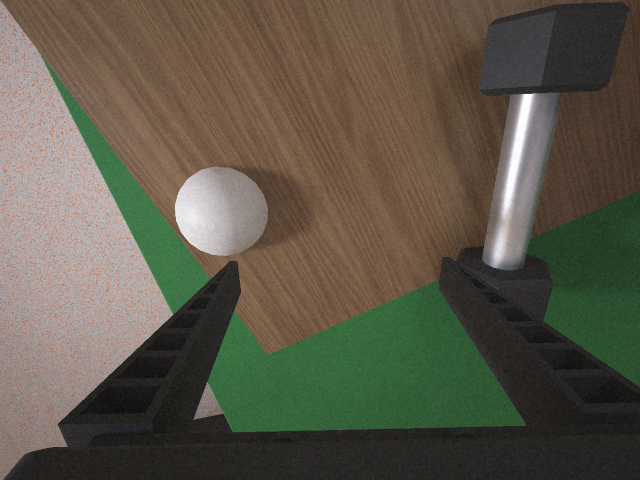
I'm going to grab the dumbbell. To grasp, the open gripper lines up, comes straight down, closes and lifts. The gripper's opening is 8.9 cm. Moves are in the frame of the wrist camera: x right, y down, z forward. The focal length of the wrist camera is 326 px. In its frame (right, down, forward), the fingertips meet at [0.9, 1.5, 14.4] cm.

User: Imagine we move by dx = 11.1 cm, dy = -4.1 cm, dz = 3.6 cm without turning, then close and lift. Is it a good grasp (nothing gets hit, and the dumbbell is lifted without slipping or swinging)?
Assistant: No
